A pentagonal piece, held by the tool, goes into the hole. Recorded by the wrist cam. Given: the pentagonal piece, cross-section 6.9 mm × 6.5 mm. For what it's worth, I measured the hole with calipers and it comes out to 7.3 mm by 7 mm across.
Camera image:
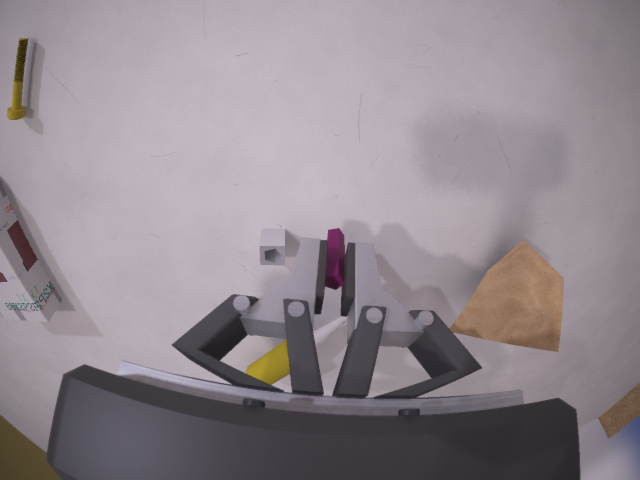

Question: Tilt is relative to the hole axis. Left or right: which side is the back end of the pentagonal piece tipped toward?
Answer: Left
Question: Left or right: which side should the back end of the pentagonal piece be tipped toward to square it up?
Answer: Right
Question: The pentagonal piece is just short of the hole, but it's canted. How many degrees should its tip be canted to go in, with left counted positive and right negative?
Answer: +9°
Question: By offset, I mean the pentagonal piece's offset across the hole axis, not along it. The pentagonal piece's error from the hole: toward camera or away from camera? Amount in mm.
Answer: Toward camera, 9.9 mm.
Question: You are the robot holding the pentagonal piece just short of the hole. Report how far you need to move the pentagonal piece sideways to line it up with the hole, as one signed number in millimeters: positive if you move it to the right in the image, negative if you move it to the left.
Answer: -25.2 mm
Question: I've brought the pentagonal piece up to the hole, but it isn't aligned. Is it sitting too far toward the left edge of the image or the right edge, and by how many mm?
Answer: The right edge, 25.2 mm
